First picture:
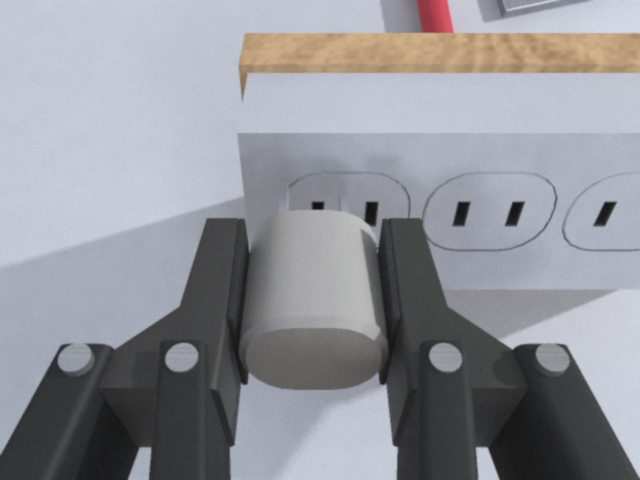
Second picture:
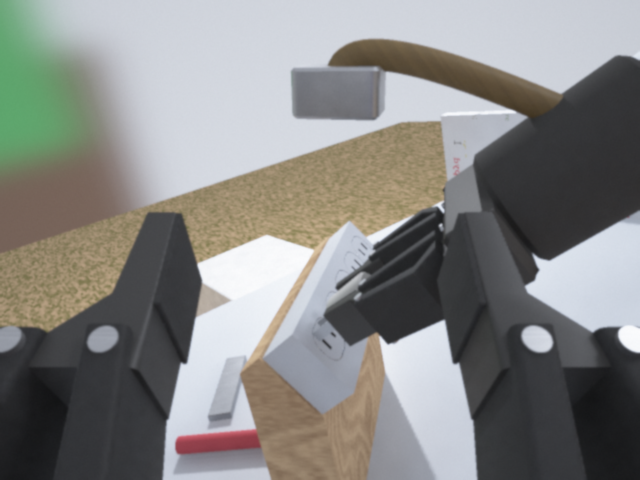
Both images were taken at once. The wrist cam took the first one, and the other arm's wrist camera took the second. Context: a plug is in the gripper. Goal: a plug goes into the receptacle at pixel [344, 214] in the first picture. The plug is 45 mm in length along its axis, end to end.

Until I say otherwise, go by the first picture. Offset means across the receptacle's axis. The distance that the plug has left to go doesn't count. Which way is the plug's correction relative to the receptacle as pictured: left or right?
Right
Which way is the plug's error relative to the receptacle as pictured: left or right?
Left
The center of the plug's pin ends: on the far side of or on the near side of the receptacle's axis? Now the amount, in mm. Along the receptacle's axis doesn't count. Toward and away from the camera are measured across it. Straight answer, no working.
Near side, 10.0 mm
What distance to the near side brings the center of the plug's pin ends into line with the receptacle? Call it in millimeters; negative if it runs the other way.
-10.0
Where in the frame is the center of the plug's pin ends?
(313, 189)
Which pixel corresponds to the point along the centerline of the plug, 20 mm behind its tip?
(313, 253)
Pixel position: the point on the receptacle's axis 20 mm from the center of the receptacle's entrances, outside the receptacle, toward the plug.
(348, 275)
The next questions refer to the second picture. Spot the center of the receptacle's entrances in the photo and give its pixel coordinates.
(329, 338)
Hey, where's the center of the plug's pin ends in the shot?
(318, 331)
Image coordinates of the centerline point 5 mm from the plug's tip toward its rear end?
(324, 326)
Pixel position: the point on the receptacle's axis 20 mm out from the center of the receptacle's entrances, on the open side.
(352, 320)
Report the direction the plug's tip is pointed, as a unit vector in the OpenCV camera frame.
[-0.67, 0.61, 0.43]
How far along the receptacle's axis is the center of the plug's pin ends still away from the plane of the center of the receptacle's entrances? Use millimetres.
2.9 mm
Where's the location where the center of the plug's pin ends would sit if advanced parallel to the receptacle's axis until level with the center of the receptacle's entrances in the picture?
(315, 334)
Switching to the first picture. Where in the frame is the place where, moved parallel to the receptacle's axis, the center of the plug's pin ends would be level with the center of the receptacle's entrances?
(313, 181)
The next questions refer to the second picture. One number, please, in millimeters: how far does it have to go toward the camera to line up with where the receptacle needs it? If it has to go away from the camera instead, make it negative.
-9.8 mm
